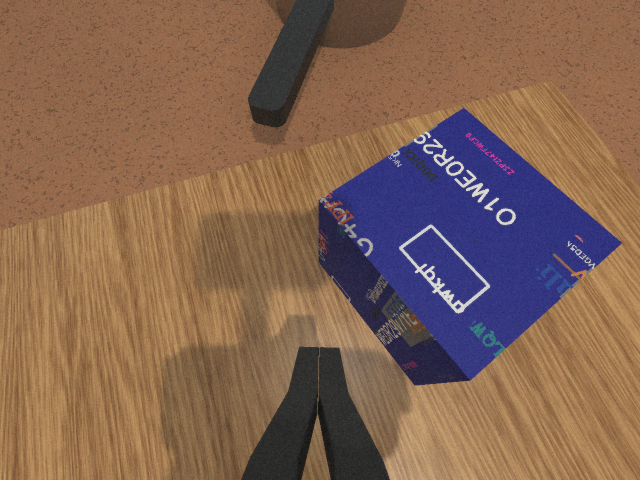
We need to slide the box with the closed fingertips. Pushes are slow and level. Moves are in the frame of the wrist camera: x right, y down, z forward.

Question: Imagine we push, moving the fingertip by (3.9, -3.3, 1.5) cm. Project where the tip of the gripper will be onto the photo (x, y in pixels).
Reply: (409, 270)

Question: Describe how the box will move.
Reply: It slides along with almost no turn.

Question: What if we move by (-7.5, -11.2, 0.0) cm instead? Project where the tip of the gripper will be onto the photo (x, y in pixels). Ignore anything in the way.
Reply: (121, 65)

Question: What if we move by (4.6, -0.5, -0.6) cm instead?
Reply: (445, 350)

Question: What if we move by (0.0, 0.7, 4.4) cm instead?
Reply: (319, 342)

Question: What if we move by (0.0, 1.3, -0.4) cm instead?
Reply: (318, 397)
